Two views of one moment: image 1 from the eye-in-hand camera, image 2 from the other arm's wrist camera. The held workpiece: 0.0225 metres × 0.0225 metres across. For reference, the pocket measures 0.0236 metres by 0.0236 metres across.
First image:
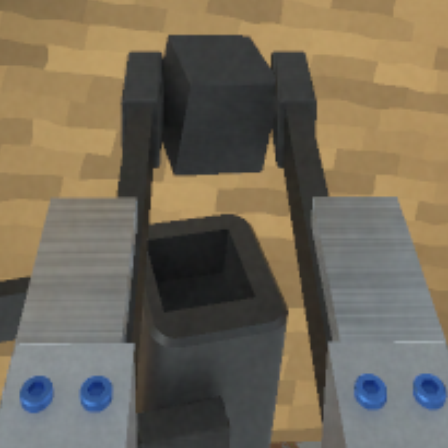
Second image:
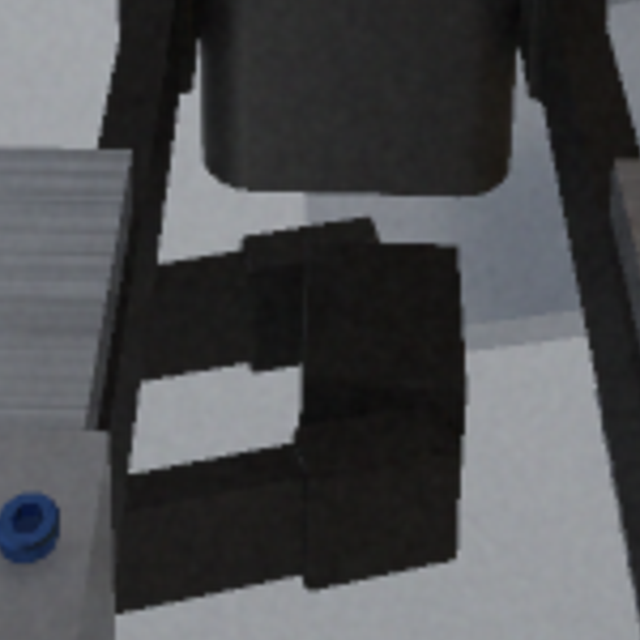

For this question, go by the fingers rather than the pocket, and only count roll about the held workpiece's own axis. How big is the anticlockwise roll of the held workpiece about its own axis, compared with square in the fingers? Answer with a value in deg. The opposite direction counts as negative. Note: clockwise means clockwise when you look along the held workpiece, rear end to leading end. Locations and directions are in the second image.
+15.7

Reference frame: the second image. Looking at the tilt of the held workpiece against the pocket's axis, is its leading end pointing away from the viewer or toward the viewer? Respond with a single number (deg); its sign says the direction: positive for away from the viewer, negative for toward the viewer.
-4.8

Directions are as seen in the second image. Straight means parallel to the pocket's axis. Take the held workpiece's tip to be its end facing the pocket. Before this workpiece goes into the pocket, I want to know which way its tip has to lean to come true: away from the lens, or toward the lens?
Away from the lens

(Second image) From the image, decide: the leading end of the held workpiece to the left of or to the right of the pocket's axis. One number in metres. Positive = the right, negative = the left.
+0.0035

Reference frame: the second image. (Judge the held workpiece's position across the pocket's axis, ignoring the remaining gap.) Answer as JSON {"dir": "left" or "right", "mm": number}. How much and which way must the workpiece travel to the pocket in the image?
{"dir": "left", "mm": 3.5}
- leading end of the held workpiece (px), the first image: [205, 146]
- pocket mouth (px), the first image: [198, 267]
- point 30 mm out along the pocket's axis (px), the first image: [208, 169]
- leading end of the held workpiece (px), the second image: [382, 307]
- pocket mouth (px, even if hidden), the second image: [363, 109]
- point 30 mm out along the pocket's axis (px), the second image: [358, 284]
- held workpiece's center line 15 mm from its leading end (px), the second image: [380, 380]
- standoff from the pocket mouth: 0.0341 m
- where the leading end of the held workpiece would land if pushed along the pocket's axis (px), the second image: [388, 110]
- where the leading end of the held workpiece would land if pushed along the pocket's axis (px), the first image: [194, 257]
